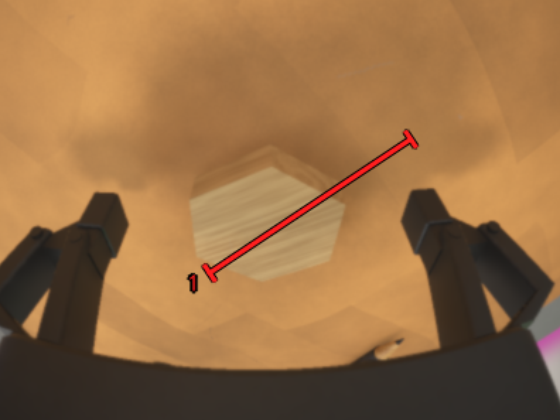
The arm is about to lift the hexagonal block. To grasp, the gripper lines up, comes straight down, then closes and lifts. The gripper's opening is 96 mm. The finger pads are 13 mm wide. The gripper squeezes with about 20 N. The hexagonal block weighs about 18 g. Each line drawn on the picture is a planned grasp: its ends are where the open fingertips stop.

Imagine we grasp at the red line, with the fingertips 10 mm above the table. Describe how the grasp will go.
It's held firmly, and lifts cleanly.
